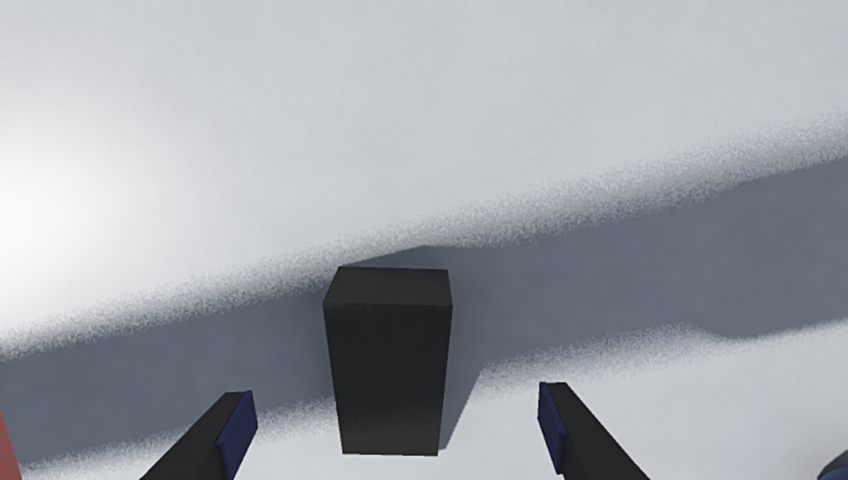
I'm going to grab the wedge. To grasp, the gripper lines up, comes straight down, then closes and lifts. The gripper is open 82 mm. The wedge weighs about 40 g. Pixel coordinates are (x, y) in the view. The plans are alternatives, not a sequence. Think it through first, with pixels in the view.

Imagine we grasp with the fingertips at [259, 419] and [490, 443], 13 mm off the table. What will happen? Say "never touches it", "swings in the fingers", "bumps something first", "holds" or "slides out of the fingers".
Way in: clear.
Between the pads: nothing. They close 2 mm short of it.
Answer: never touches it

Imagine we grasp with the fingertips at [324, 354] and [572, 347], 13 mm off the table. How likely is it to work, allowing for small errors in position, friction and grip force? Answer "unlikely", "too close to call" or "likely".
Way in: clear.
The fingers overlap it by 9 mm from their tips.
Width at the pads: 36 mm
Once gripped, the pads press on it head-on.
Weight: about 40 g
Center of mass: [390, 355], 4 mm horizontally from the middle of where it's gripped
The pads can hold that.
Answer: likely

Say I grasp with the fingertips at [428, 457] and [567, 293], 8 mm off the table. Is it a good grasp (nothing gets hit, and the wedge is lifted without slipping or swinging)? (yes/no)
Way in: clear.
The fingers overlap it by 2 mm from their tips.
They meet a corner or a slope.
That's too steep for friction to hold.
Answer: no
